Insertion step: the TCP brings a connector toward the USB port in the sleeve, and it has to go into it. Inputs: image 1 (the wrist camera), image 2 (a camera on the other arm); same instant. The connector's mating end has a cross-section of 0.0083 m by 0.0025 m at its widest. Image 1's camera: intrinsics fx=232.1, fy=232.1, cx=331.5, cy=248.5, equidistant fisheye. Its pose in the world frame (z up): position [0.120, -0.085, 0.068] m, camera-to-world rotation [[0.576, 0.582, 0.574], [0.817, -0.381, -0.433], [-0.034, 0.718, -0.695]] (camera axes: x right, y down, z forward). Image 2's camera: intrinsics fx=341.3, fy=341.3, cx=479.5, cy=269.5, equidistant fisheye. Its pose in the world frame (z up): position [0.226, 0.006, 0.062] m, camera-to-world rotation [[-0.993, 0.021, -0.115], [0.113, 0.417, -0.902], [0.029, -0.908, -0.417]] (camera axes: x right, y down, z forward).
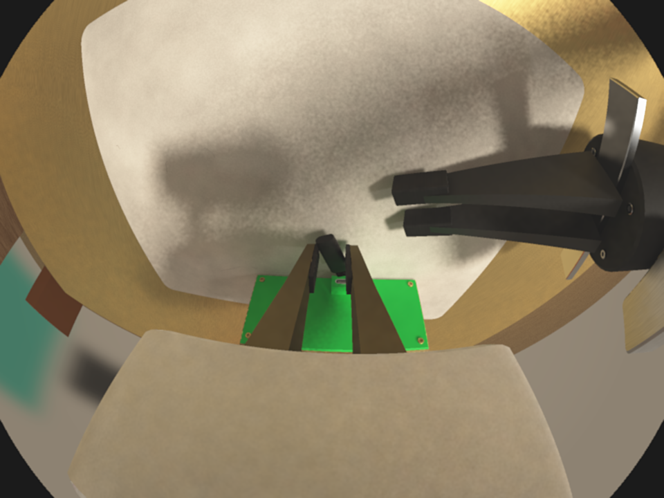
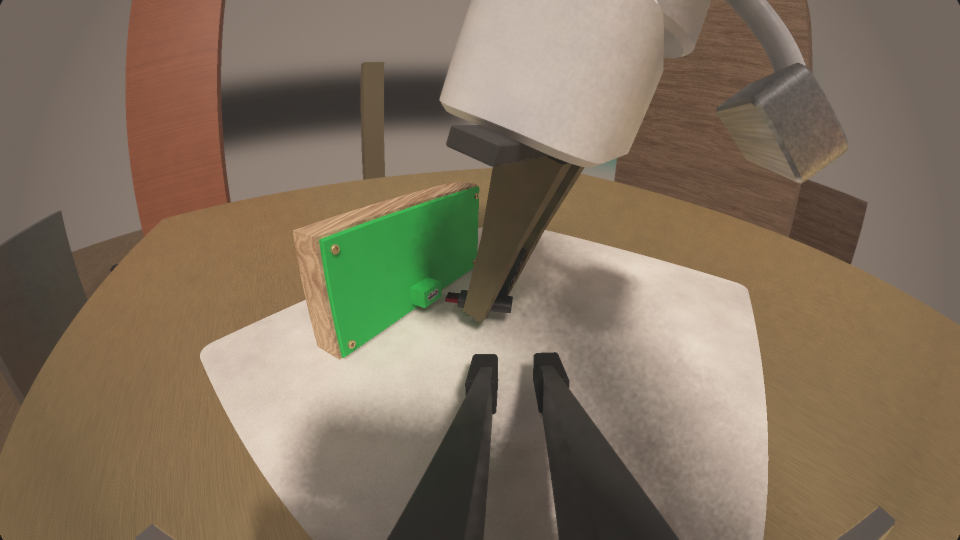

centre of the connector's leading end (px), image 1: (343, 275)
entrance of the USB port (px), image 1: (342, 281)
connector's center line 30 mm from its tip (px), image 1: (327, 244)
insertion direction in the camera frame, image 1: [-0.01, 0.69, 0.72]
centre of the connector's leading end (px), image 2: (446, 296)
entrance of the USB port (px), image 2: (433, 294)
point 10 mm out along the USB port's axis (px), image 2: (448, 299)
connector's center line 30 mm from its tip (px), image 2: (503, 303)
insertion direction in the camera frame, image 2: [-0.87, -0.23, 0.43]
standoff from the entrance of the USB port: 9.2 mm
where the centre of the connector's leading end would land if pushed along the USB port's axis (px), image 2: (433, 292)
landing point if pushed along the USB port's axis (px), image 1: (342, 283)
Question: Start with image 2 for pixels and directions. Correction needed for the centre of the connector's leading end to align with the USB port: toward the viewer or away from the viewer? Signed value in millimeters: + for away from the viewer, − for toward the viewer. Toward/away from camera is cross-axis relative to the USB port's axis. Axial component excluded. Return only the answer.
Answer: 0.8
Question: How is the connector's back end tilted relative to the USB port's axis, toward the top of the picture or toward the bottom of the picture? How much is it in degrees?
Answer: up, 10 degrees
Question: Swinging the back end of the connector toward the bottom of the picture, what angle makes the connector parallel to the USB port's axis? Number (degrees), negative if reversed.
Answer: 10
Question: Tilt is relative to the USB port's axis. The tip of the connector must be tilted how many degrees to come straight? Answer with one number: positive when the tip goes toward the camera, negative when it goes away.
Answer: -18°
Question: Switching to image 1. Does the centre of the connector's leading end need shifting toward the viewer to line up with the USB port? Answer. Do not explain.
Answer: no
